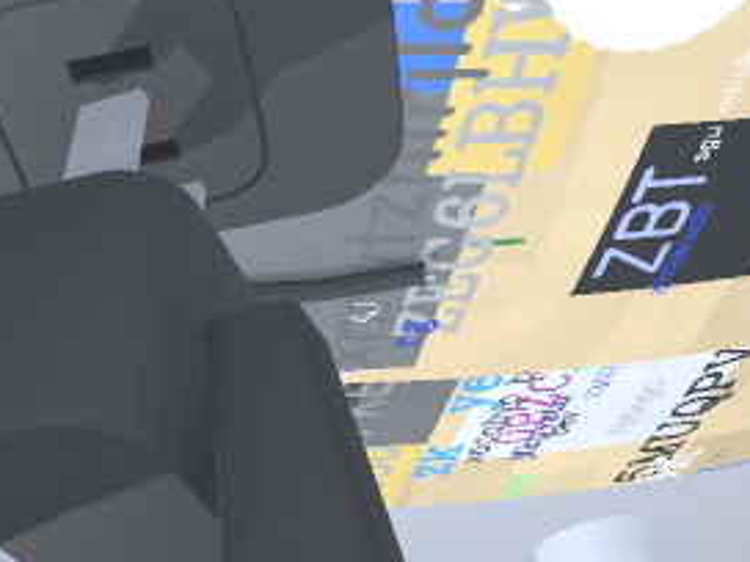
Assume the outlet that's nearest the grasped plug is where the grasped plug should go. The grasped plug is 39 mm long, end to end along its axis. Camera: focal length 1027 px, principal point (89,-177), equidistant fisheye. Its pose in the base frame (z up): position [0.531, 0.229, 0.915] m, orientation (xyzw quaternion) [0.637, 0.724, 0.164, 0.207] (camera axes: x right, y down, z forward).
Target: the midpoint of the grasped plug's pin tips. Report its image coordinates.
(145,147)

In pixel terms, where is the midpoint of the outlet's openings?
(126,112)

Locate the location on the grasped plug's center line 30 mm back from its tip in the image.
(100,417)

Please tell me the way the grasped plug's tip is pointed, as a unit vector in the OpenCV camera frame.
[0.15, -0.44, 0.89]

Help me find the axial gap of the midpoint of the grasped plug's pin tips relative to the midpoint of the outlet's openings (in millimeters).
2.6 mm

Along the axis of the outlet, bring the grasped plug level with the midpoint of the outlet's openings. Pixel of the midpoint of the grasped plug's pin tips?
(143,127)

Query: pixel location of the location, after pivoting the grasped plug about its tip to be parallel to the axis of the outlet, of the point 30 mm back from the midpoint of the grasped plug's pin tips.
(161,428)

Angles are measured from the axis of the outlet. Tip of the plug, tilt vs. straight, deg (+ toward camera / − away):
-3°

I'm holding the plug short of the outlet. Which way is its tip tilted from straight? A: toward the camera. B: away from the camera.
B

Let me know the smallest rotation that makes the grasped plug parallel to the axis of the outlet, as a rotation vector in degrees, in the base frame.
[-9, 2, 0]

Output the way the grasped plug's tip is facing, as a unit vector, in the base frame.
[0.06, 0.07, -1.00]

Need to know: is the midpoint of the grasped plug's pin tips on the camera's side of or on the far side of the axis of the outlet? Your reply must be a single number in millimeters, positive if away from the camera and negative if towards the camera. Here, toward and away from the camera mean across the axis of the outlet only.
2.2

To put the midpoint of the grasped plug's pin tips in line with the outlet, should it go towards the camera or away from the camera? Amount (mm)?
Towards, 2.2 mm

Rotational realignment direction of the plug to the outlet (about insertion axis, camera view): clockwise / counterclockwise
clockwise

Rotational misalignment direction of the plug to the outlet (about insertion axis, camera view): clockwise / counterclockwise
counterclockwise

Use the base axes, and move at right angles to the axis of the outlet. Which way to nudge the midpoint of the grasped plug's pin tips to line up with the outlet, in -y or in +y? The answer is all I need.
-y

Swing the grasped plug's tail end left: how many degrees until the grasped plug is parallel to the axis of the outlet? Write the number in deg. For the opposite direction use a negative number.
-9

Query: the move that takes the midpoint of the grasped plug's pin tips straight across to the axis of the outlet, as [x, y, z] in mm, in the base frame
[-1.9, -2.0, 0.1]

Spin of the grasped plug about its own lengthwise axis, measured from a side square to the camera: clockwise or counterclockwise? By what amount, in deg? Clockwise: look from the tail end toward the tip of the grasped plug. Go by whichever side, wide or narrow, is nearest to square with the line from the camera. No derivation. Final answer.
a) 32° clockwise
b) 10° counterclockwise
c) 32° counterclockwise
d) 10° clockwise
c

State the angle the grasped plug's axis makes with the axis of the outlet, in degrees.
9°
